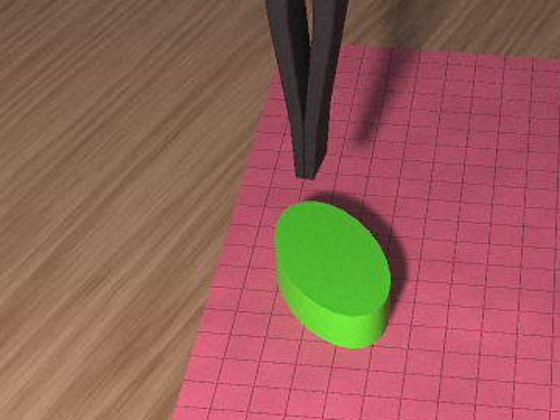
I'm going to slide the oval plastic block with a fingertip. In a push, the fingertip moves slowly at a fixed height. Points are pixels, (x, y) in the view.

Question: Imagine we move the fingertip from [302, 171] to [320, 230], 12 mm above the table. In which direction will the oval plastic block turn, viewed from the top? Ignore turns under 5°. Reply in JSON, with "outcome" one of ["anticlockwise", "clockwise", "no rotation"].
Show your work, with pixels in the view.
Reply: In the view, it goes mostly down.
The center of mass is at [331, 272]. Projected to the push's height, it's at [331, 267].
The push's line passes through the center of mass.
Pushing down, through the center of mass, slides it with almost no turn.
Answer: {"outcome": "no rotation"}
